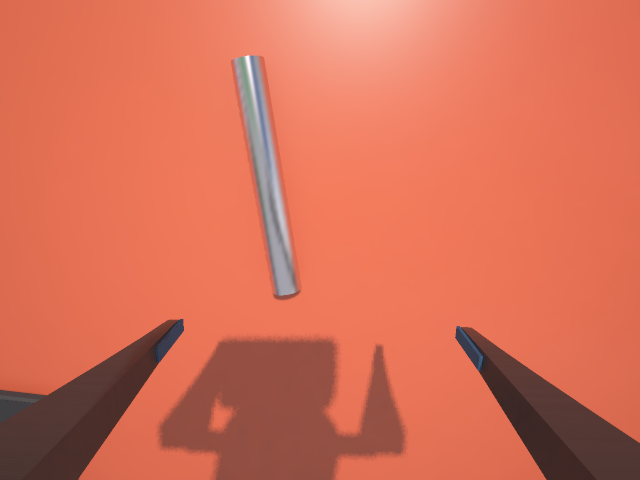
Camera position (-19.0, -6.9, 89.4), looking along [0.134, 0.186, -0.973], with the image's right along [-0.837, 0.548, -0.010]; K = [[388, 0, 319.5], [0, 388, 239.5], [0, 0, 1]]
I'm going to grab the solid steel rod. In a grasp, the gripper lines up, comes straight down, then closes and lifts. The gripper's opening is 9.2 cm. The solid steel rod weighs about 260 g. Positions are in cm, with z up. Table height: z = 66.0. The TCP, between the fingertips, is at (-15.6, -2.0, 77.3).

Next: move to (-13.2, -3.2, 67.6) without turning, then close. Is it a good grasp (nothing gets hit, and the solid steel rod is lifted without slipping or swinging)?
No

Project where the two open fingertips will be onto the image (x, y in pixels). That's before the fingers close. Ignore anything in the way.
(197, 256) and (354, 260)

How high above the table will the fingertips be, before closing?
1.6 cm

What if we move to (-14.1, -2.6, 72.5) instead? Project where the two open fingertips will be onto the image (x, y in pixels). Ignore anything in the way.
(186, 286) and (385, 291)

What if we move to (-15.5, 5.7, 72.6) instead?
(310, 405) and (496, 410)

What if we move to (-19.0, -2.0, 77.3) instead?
(266, 272) and (548, 279)

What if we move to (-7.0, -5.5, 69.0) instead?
(77, 288) and (240, 292)

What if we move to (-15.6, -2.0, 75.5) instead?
(200, 304) and (440, 310)

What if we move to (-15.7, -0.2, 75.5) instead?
(230, 338) and (465, 345)

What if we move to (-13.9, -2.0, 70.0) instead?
(207, 279) and (381, 284)

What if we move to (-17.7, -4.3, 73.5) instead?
(221, 215) and (442, 220)
